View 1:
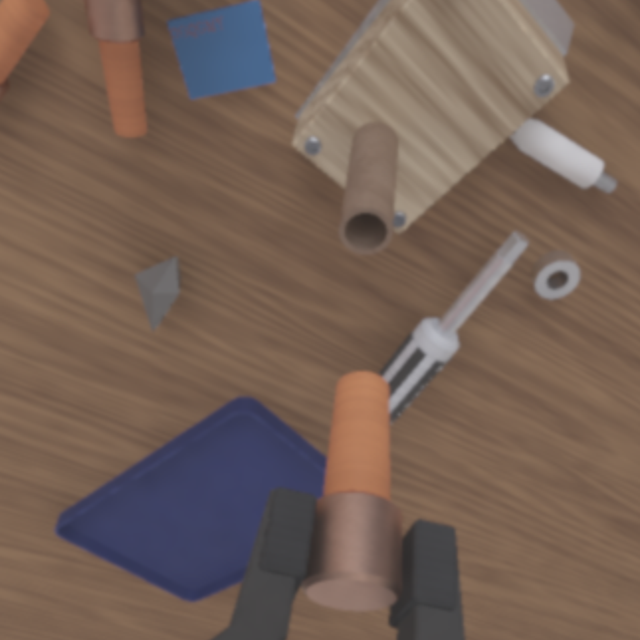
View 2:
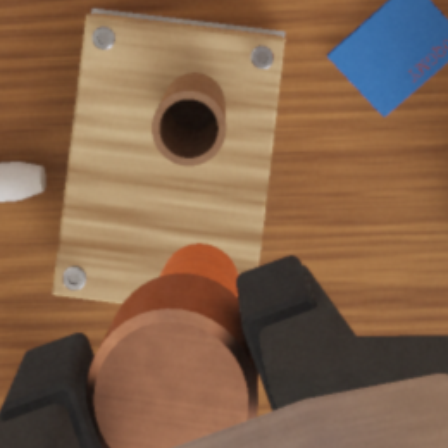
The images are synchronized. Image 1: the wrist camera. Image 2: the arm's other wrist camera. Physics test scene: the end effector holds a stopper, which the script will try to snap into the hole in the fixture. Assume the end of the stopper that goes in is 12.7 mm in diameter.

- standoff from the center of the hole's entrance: 73 mm
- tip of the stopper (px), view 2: [200, 282]
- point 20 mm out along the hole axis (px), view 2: [185, 142]
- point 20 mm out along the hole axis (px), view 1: [361, 275]
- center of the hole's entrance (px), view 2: [188, 128]
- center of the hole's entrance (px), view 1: [365, 231]
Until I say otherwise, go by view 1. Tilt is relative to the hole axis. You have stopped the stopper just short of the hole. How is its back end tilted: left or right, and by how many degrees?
Right, 2°
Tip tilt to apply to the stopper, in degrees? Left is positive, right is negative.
-2°
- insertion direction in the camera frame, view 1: [0.11, -0.82, 0.56]
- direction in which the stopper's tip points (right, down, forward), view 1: [0.09, -0.84, 0.53]
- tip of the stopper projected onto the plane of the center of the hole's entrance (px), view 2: [206, 186]
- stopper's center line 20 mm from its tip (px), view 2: [190, 323]
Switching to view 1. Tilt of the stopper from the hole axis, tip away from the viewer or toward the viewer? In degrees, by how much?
2° toward
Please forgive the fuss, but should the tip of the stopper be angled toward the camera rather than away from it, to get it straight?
No
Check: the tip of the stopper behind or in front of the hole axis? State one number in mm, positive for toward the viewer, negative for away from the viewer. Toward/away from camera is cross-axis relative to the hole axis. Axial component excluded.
13
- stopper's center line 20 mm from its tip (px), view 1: [358, 468]
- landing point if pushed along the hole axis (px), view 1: [380, 193]
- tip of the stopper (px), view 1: [362, 389]
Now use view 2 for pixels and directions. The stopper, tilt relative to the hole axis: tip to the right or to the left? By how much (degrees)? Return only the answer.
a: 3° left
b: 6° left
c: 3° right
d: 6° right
c
